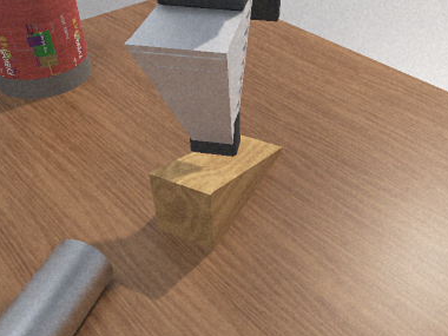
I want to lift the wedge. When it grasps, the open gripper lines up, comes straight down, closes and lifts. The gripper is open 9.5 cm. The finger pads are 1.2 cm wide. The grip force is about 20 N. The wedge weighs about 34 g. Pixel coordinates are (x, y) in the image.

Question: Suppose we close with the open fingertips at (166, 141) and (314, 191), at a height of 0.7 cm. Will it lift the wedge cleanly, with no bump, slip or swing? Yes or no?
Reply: Yes
